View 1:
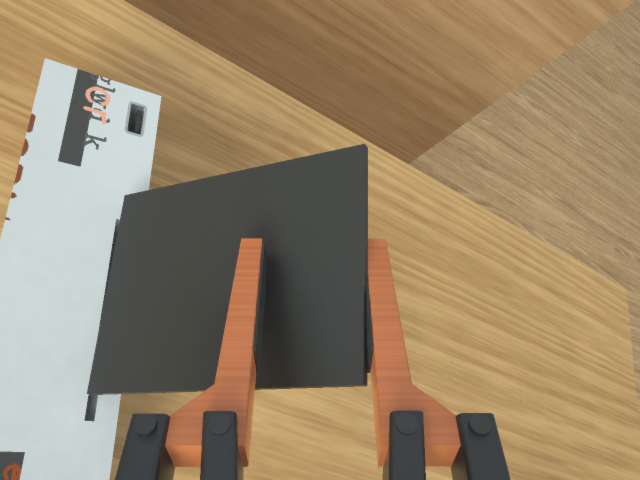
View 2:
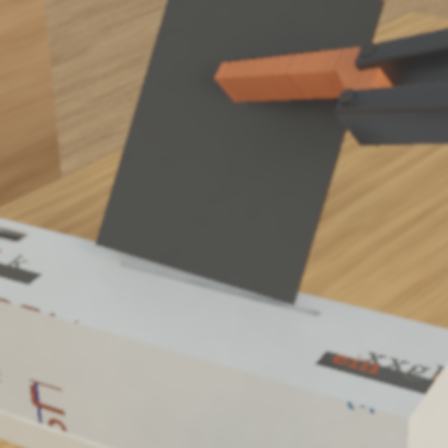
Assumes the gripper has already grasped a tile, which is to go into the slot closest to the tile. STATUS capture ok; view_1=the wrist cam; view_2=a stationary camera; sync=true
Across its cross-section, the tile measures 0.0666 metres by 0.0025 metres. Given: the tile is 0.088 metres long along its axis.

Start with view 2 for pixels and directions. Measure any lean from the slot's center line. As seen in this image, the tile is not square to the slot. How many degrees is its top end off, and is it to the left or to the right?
19 degrees, to the right
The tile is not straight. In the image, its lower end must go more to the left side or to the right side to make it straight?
right
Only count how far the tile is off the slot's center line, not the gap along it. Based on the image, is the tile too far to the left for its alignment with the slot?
Yes
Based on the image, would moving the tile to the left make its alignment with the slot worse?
Yes
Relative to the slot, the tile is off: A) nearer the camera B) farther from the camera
B
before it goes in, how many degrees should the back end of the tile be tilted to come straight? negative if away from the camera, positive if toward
+29°
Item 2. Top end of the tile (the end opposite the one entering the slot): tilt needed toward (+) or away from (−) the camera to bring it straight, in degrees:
29°
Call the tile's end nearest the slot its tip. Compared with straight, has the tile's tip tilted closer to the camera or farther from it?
Closer to the camera.
